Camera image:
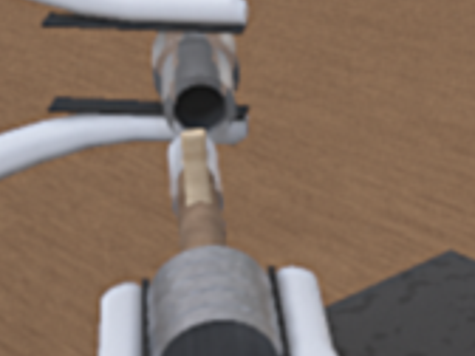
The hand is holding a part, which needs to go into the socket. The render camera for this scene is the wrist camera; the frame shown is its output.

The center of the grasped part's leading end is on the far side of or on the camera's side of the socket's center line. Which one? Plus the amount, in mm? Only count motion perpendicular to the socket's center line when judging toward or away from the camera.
5.0 mm to the far side
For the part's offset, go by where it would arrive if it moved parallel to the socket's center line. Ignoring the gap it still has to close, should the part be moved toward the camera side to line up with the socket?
Yes
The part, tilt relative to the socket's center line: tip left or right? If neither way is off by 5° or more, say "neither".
neither
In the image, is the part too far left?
Yes
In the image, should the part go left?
No
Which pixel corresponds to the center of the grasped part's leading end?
[191, 152]
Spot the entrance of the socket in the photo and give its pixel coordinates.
[200, 109]
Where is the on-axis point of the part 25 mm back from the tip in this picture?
[202, 237]
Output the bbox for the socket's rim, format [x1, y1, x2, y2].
[174, 85, 225, 132]
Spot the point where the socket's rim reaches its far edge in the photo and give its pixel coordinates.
[202, 132]
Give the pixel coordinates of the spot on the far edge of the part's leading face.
[193, 173]
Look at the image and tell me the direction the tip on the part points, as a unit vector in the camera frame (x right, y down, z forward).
[-0.13, -0.38, 0.92]
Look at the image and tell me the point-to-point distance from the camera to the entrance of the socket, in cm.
20.8 cm
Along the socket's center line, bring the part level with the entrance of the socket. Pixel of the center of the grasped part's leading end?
[191, 140]
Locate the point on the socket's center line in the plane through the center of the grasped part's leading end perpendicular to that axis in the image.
[201, 120]
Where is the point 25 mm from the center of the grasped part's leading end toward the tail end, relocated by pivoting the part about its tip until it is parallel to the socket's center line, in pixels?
[197, 232]
